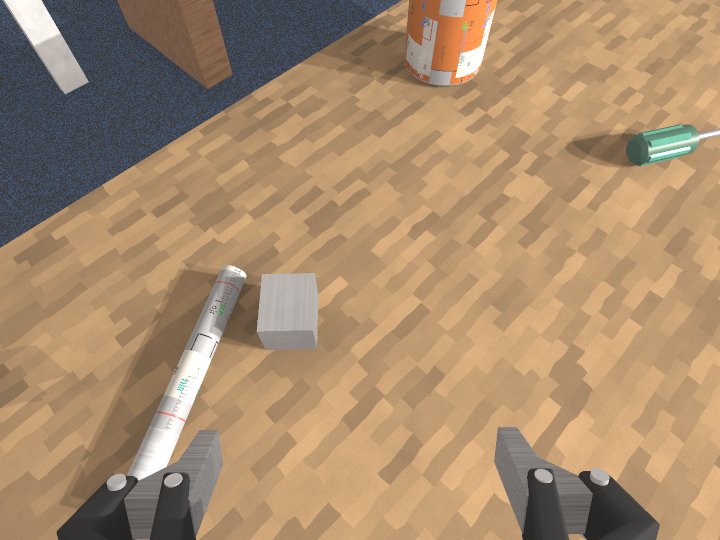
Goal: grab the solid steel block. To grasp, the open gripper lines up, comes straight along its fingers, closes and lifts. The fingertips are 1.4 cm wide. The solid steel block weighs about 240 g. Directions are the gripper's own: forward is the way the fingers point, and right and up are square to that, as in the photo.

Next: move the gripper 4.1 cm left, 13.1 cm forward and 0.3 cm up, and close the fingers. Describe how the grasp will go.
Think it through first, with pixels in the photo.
Open fingertips: (209, 288) and (362, 287)
Their height above the table: 2.6 cm
Way in: clear.
The fingers overlap it by 1.2 cm from their tips.
Width at the pads: 3.0 cm
Once gripped, the pads press on it head-on.
Weight: about 240 g
Center of mass: (289, 312)
The pads can hold that.
Answer: It's held firmly, and lifts cleanly.
